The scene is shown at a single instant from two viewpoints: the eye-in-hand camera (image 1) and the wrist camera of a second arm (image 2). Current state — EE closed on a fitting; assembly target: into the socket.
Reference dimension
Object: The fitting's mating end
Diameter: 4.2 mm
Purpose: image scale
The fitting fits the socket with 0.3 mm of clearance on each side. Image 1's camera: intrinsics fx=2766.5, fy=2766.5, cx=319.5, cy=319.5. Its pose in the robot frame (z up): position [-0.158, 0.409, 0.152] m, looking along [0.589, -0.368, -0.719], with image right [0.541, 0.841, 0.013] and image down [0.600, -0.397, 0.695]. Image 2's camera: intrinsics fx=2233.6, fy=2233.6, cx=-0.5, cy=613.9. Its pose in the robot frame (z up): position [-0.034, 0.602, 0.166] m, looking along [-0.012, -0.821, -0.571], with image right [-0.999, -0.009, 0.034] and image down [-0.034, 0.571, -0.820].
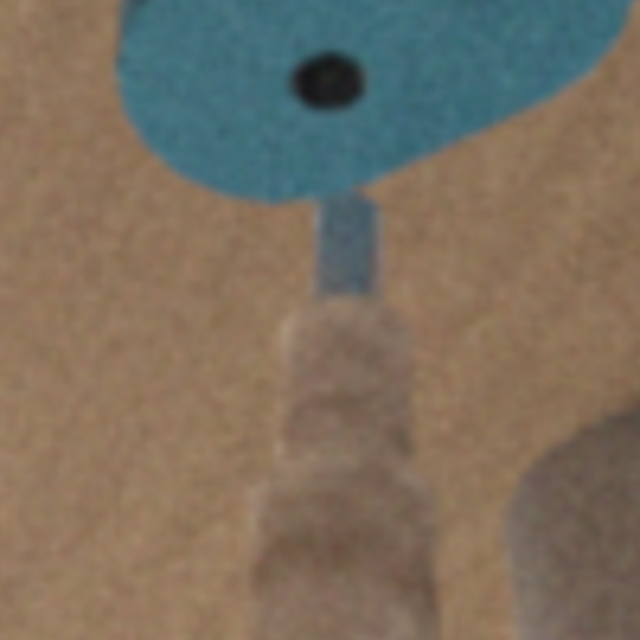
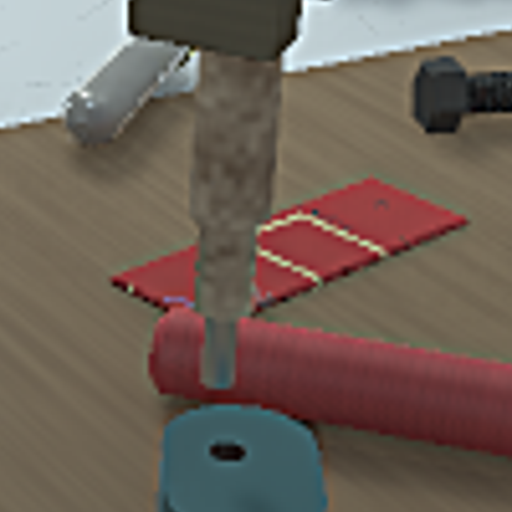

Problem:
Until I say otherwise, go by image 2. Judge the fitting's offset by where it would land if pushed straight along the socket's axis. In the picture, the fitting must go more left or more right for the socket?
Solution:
More right
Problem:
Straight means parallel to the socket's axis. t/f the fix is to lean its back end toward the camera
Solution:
true
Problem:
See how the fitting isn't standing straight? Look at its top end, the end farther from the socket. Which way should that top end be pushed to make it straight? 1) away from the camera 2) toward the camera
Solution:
2
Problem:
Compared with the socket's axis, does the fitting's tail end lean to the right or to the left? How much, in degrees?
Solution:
Left, 2 degrees
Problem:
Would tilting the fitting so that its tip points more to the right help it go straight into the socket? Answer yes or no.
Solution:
no
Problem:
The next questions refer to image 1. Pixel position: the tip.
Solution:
(348, 216)
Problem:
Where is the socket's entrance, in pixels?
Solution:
(328, 82)
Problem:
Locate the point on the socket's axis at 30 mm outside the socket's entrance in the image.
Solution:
(337, 436)
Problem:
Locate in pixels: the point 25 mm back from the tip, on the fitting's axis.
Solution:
(343, 545)
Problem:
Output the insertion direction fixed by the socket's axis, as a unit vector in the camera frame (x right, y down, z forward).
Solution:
[-0.01, -0.69, 0.72]
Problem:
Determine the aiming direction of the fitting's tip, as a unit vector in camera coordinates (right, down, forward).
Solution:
[0.02, -0.73, 0.69]
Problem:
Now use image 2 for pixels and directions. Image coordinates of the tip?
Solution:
(217, 381)
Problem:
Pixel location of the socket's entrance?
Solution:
(227, 451)
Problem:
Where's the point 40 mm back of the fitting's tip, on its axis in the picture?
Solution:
(239, 73)
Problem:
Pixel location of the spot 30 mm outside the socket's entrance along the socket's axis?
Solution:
(250, 239)
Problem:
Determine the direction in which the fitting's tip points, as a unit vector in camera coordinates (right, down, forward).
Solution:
[-0.01, 0.85, 0.53]
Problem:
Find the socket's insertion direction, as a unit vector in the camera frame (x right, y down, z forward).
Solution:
[-0.03, 0.82, 0.57]
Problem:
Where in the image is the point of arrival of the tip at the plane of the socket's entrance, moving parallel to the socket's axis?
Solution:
(210, 450)
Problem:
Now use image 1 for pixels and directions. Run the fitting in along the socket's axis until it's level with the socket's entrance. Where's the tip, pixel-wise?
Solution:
(345, 107)
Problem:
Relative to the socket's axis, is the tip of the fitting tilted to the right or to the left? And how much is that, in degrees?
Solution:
Right, 2 degrees
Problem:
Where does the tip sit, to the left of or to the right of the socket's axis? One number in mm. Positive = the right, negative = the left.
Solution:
1.0
